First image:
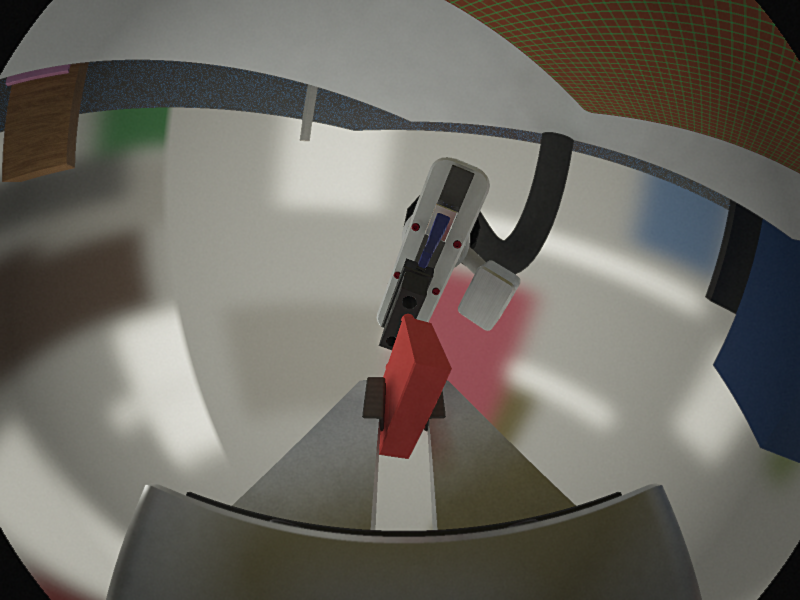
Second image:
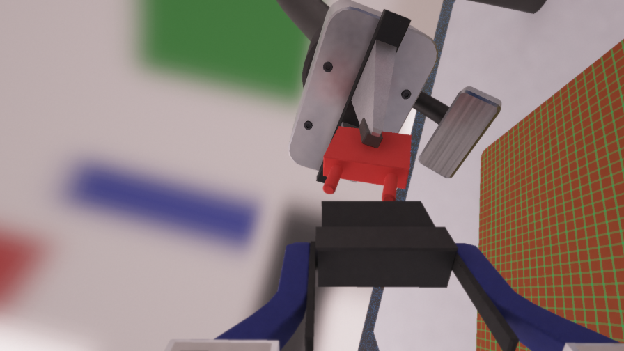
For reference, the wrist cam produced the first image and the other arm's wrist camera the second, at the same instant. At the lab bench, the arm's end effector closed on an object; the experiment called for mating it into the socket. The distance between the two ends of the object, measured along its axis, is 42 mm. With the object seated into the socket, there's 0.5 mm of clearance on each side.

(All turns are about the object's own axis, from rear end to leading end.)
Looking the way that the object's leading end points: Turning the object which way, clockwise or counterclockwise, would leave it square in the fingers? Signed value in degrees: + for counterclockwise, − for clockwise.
17.7
